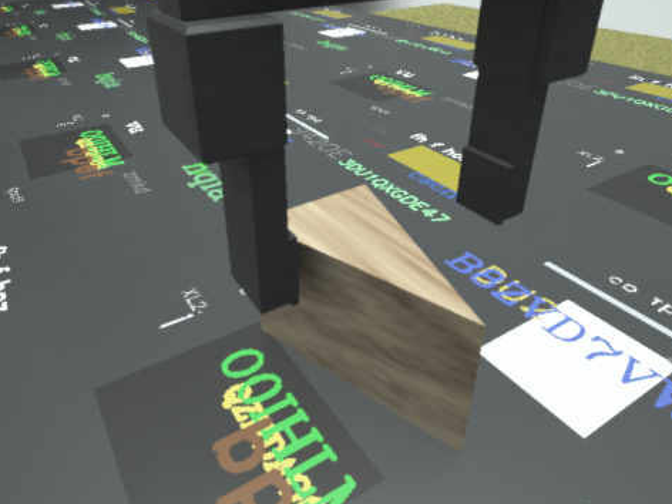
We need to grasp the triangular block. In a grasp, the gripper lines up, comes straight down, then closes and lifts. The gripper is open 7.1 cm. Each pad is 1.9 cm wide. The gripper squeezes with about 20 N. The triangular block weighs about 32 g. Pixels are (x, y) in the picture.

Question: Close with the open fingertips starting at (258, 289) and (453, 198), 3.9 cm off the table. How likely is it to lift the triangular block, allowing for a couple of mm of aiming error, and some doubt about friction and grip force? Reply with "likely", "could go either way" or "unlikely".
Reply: could go either way
